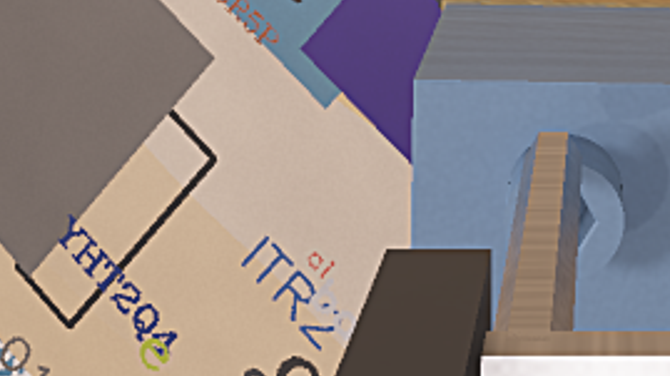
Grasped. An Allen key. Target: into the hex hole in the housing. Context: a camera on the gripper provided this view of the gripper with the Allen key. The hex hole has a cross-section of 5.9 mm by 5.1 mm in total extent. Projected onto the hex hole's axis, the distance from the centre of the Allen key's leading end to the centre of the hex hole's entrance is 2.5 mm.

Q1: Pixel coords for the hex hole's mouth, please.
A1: (563, 221)
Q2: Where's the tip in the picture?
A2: (553, 155)
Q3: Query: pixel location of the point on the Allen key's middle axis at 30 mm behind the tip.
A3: (531, 341)
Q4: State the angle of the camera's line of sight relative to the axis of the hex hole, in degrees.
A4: 26°
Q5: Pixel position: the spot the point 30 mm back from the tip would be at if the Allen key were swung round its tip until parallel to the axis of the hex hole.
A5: (540, 357)
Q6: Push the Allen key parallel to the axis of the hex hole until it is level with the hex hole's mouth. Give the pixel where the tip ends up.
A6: (554, 143)
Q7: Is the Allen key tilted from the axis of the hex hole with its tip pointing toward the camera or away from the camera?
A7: away
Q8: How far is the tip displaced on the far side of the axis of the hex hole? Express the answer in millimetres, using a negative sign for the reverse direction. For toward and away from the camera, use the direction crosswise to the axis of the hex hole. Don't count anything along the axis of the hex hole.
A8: -7.3
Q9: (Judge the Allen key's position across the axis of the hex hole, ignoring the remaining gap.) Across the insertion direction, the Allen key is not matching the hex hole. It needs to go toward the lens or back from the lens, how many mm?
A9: Back from the lens, 7.3 mm.
